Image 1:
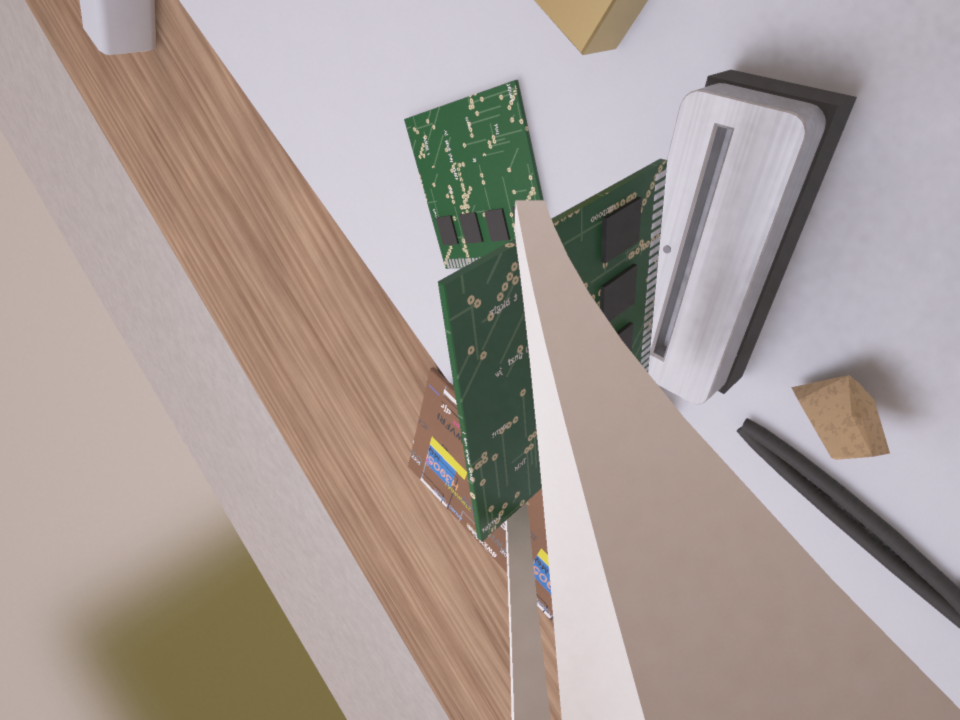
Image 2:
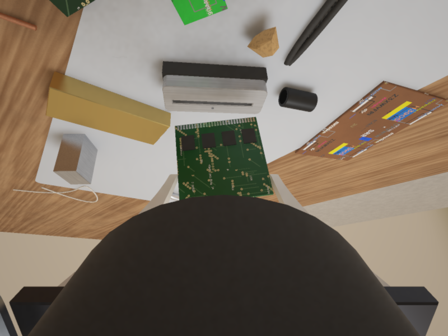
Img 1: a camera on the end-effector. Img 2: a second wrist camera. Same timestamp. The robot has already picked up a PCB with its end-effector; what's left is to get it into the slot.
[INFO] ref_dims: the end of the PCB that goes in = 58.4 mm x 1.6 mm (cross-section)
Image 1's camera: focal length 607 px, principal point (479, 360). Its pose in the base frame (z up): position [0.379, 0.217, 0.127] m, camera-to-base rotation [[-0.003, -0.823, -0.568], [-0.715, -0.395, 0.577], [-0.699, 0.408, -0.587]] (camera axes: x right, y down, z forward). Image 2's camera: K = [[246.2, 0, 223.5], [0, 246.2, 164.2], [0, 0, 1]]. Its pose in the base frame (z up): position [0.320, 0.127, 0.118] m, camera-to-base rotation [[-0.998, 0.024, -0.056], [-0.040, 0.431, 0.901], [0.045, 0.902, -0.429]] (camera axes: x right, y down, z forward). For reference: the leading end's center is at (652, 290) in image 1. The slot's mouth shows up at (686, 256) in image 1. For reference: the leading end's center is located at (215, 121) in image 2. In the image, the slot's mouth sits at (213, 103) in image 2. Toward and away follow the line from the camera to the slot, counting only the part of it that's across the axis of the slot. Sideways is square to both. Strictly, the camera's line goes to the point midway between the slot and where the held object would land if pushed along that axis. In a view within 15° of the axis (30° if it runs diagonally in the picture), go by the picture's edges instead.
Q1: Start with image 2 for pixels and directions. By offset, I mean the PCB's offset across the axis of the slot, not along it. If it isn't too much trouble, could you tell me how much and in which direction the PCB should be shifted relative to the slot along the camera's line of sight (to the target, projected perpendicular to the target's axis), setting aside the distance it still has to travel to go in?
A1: 2 mm away from the camera
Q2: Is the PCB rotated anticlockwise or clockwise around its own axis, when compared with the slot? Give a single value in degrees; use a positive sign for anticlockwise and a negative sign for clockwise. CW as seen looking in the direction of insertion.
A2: 7
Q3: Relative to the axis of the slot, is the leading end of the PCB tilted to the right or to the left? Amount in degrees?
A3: 5° left
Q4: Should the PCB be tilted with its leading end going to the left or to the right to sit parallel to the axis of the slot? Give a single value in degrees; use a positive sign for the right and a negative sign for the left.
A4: 5
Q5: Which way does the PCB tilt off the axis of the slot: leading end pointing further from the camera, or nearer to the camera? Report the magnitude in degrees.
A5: 1° nearer
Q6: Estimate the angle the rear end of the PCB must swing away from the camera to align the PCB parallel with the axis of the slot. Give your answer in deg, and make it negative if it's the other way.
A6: -1
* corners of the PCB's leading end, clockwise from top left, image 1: (660, 162), (667, 164), (647, 389), (641, 387)
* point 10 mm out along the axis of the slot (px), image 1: (664, 270)
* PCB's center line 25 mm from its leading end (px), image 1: (584, 341)
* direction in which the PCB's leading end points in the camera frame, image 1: [0.70, -0.48, 0.53]
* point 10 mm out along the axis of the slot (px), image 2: (213, 114)
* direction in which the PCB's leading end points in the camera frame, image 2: [-0.13, -0.90, 0.42]
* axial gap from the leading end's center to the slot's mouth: 18 mm
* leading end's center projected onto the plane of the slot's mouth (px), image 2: (215, 102)
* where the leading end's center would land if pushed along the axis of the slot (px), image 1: (692, 264)
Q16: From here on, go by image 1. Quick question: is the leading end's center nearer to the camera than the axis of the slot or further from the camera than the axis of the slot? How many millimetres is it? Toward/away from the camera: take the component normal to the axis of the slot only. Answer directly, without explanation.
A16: 0 mm
